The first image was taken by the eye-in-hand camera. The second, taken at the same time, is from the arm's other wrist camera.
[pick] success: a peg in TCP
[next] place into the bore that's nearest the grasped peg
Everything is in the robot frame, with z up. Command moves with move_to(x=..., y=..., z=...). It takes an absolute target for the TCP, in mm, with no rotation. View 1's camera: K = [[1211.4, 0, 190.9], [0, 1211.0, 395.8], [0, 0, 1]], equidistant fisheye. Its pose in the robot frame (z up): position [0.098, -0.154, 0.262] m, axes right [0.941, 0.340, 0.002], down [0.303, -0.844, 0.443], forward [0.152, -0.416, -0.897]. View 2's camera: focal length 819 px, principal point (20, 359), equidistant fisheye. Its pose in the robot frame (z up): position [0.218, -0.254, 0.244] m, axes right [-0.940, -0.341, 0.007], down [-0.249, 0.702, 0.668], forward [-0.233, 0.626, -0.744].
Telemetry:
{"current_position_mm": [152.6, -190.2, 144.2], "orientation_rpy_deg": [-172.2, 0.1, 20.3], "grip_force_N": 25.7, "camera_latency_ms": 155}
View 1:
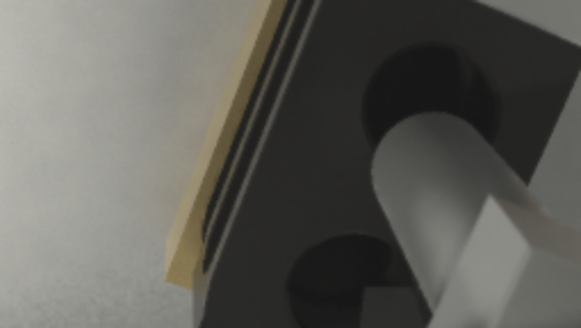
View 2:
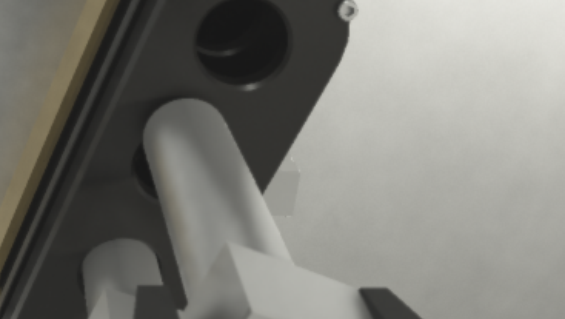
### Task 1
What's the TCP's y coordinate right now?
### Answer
-190.2

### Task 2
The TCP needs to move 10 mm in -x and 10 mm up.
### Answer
move_to(x=142.6, y=-190.2, z=154.2)
